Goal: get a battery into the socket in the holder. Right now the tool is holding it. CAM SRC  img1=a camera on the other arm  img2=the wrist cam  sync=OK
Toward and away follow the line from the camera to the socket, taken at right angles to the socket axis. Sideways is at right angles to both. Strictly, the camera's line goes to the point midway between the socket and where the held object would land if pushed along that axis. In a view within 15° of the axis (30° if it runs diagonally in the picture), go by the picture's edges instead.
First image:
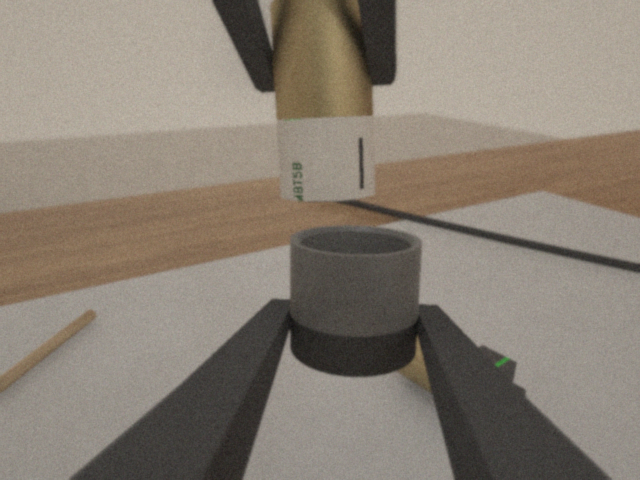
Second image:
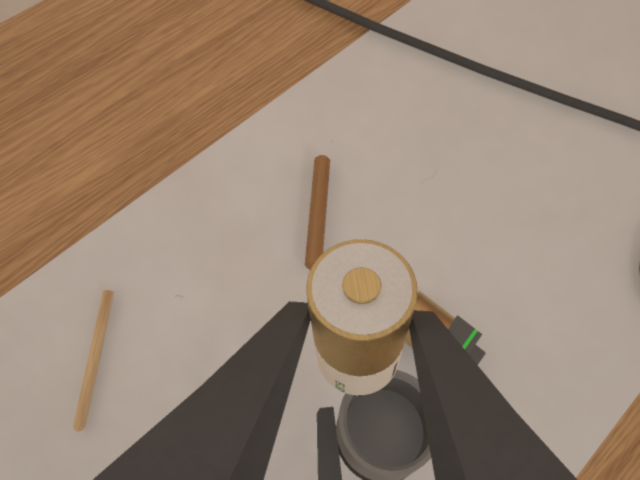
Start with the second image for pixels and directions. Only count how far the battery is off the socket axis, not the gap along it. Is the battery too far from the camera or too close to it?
Too far from the camera, by 12.7 mm.
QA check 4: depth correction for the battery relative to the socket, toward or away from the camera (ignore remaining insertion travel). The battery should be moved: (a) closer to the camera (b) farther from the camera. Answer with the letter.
a
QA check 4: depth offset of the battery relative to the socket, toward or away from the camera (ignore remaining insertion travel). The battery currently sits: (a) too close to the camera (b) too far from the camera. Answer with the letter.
b
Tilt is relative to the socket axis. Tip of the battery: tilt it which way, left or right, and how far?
3.1° to the left
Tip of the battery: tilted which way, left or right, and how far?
3.1° to the right
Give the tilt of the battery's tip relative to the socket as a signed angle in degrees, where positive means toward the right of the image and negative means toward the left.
+3.1°
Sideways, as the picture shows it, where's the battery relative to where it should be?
Too far left
